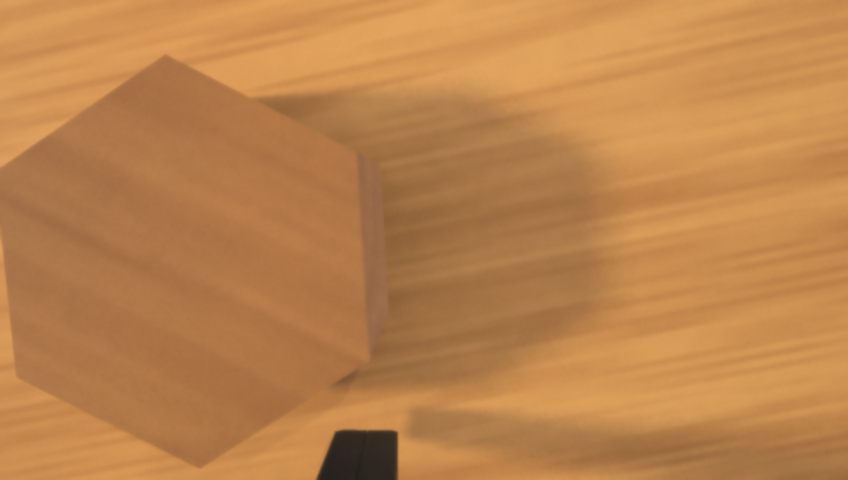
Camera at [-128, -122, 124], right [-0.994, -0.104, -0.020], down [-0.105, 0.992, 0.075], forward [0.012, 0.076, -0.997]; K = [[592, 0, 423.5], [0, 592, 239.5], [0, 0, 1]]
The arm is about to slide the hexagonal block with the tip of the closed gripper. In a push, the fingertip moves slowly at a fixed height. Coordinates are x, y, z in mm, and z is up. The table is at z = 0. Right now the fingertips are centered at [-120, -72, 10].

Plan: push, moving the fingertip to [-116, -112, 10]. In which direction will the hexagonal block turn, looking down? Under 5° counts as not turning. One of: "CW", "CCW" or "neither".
CCW

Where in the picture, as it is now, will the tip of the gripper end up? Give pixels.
[365, 242]

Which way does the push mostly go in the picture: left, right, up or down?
up

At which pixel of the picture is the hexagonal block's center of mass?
[227, 254]
